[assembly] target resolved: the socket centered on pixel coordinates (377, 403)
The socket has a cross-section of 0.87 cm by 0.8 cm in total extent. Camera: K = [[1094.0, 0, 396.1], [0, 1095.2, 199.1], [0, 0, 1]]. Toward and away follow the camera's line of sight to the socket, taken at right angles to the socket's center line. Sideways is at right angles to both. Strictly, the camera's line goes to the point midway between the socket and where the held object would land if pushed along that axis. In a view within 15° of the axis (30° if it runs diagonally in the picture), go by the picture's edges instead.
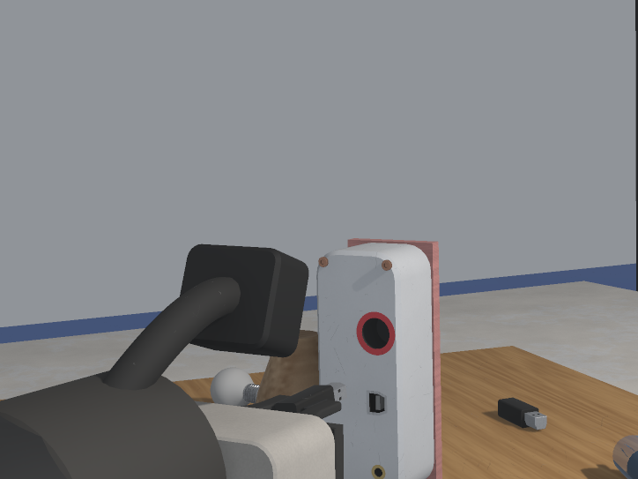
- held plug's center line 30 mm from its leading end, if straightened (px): [303, 407]

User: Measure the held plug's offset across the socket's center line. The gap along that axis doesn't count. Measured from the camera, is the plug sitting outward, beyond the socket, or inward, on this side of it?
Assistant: Outward

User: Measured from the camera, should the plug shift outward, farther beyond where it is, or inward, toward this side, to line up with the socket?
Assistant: Inward
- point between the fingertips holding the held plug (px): [311, 401]
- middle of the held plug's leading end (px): [339, 391]

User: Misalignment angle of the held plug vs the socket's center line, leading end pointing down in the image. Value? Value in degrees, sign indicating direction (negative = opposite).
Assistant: -1

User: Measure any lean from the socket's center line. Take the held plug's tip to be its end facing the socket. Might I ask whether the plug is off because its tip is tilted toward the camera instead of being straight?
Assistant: Yes

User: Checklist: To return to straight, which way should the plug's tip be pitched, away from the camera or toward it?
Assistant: The tip should be pitched 3° away from the camera.

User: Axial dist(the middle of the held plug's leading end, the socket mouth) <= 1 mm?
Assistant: no
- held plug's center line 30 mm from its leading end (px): [301, 410]
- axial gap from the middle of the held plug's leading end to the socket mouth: 1.5 cm
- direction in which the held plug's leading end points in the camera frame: [0.50, -0.12, 0.86]
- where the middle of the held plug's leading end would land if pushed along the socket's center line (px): [357, 383]
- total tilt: 4°
